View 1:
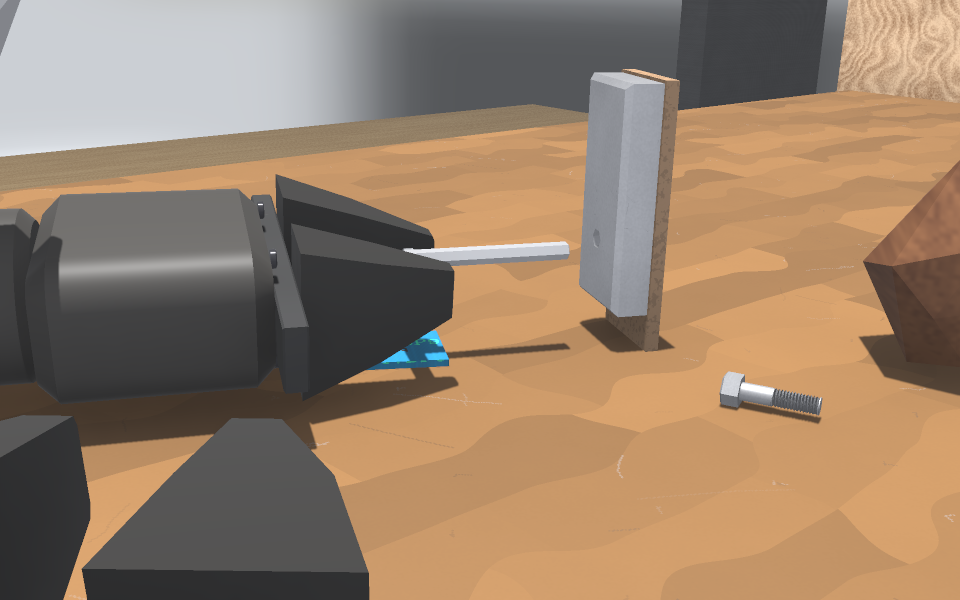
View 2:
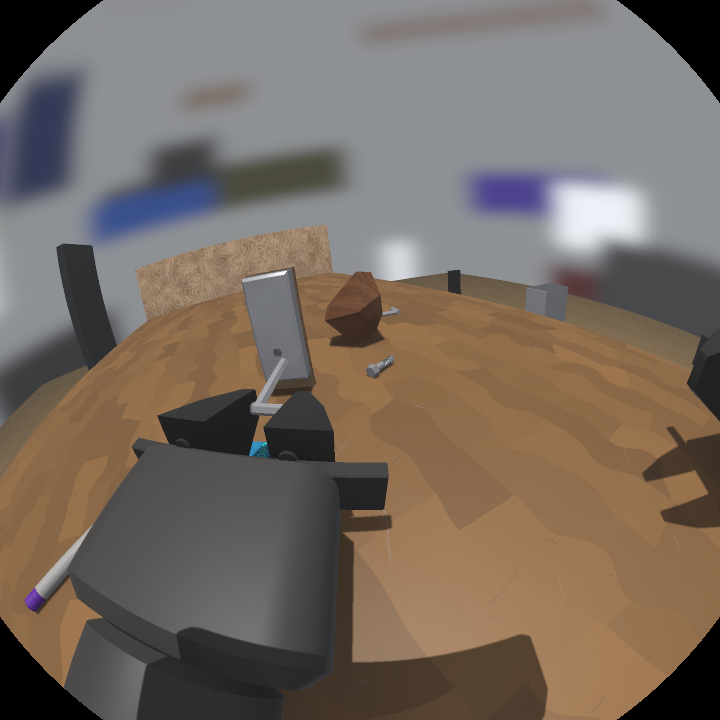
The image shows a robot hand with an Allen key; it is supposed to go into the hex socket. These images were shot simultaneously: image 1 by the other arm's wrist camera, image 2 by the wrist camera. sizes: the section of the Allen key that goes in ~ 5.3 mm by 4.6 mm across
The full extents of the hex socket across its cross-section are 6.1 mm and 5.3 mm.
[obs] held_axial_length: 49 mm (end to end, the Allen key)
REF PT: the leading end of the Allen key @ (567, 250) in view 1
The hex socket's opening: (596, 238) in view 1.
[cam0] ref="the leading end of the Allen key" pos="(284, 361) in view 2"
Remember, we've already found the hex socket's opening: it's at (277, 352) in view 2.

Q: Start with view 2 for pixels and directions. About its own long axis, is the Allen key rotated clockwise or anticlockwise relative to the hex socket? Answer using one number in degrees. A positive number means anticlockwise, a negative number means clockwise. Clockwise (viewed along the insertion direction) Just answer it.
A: -7
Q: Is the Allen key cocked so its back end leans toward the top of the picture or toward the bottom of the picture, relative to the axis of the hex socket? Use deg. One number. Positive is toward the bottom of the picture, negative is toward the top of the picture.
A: 0
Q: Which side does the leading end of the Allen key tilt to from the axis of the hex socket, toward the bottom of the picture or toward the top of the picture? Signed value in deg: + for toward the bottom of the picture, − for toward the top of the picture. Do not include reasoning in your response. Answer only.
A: 0
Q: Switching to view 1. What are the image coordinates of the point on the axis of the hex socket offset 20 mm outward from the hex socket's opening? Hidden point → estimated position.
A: (533, 241)
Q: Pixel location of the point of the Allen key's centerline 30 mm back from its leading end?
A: (467, 255)
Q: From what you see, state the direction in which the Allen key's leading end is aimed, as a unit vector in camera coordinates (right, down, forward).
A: [0.96, -0.07, 0.27]
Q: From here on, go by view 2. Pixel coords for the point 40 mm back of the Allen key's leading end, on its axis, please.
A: (262, 400)
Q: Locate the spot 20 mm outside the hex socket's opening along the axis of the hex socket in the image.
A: (267, 367)
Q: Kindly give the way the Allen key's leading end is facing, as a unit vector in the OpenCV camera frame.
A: [0.01, -0.42, 0.91]
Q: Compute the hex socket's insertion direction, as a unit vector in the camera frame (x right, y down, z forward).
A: [0.00, -0.42, 0.91]
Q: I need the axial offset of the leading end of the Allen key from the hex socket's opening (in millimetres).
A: 12.1 mm
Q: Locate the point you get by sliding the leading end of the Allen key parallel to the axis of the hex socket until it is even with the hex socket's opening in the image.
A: (289, 353)
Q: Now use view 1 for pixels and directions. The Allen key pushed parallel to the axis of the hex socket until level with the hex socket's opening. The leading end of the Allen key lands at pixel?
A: (605, 248)
